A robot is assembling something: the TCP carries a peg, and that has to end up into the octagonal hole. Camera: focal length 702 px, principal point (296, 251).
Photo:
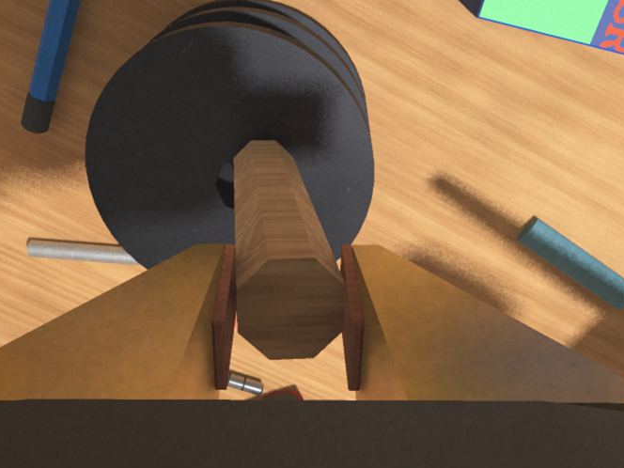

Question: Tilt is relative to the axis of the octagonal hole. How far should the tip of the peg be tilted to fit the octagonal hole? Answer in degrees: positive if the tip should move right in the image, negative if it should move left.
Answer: +5.3°
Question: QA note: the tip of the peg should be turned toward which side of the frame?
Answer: Right
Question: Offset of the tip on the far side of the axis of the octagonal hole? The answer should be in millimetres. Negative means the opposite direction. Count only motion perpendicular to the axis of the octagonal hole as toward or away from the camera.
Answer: -8.3
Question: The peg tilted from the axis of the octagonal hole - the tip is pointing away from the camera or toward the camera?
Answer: away
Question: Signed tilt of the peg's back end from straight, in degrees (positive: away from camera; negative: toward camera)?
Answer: -10.4°
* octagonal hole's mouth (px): (246, 185)
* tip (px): (263, 169)
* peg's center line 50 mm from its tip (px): (272, 213)
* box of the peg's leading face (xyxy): [233, 140, 292, 198]
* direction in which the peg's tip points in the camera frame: [-0.09, -0.33, 0.94]
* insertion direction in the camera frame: [0.05, -0.47, 0.88]
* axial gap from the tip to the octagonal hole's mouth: 3.3 mm
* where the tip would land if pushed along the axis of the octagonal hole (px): (264, 166)
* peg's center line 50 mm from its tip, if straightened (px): (245, 241)
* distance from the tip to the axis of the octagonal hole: 9.1 mm
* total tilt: 11.7°
